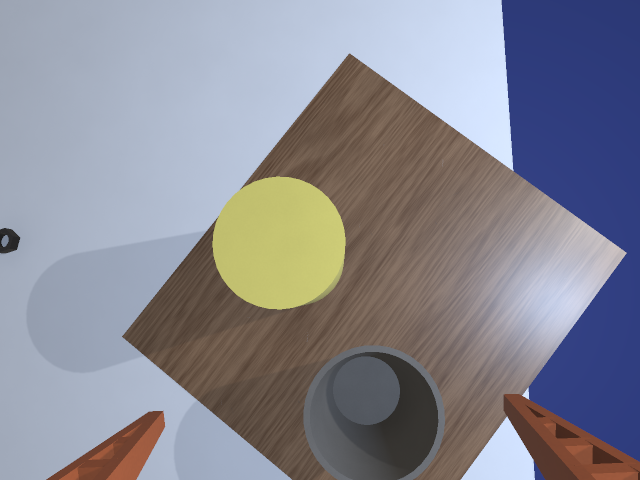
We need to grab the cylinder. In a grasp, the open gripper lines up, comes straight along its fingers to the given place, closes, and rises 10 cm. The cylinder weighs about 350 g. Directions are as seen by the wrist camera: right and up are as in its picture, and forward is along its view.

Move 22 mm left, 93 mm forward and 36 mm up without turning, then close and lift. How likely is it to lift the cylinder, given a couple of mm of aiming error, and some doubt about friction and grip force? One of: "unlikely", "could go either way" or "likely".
could go either way

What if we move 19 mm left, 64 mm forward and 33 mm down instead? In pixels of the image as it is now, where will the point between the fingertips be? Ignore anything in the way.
[285, 435]

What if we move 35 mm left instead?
[219, 410]
